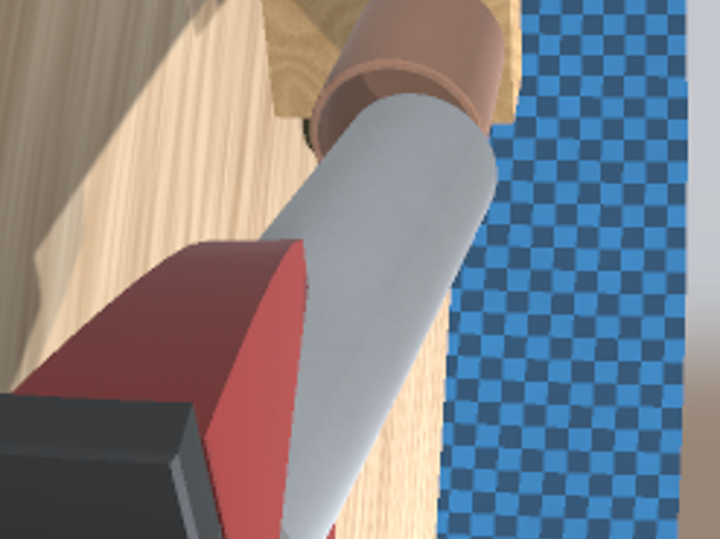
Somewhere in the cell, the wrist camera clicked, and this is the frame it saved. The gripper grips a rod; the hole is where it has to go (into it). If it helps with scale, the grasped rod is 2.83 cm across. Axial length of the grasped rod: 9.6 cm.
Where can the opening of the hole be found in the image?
(395, 140)
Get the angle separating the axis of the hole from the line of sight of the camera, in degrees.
31
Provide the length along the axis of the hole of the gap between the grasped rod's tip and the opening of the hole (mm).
2.0
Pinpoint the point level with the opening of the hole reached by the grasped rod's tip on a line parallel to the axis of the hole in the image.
(420, 161)
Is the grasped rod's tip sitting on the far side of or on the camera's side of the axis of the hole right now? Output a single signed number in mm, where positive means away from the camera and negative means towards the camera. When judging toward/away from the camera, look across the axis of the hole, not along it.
2.4
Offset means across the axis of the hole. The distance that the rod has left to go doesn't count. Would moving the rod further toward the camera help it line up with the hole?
Yes
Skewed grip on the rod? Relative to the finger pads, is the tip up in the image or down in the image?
Down
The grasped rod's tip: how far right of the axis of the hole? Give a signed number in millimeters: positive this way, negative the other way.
5.3
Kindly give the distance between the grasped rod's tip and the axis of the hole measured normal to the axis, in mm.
5.8
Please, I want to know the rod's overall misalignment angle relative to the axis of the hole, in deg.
8
